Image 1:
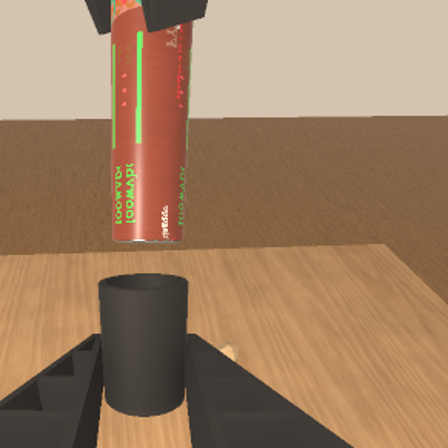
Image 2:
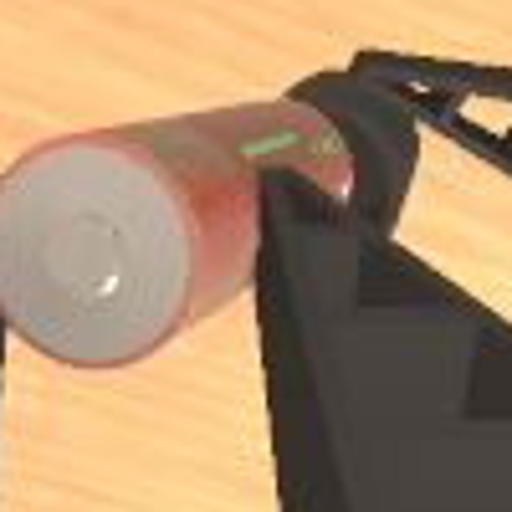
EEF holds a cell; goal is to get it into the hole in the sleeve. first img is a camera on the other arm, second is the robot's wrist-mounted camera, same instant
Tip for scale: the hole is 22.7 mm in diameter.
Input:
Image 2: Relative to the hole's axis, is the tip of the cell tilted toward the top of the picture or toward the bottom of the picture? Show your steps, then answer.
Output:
Tip at (277, 176)
50 mm back along its center line: (160, 224)
If it were straight, that would be at (199, 267)
The difference has a component of 39.1 px toward the top of the picture
At about 9.6 px/mm, that's 39.1 / 9.6 = 4.1 mm
Its rear end leans asin(4.1 / 50) = 5° that way, so its tip points toward the bottom of the picture
Final answer: Down
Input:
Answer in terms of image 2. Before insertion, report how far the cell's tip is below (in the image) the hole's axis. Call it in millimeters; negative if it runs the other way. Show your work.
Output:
Tip at (277, 176), hole at (311, 189)
Gap along the axis ≈ 10.3 mm
Pushed straight in, it lands at (288, 162)
Its miss has a component of 25.3 px toward the top of the picture
Scale that way ≈ 6.83 px/mm
Offset = 25.3 / 6.83 = 3.7 mm
Final answer: -3.7
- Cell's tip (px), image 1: (147, 242)
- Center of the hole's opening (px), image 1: (143, 280)
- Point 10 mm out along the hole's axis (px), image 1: (142, 245)
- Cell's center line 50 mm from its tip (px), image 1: (151, 38)
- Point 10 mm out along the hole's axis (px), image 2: (301, 203)
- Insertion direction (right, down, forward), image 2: [0.25, -0.32, 0.92]
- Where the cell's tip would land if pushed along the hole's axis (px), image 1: (148, 277)
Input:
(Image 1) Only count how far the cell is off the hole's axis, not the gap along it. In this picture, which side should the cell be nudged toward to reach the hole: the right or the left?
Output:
It should be nudged toward the left.
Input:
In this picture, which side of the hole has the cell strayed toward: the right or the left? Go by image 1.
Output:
It has strayed toward the right.
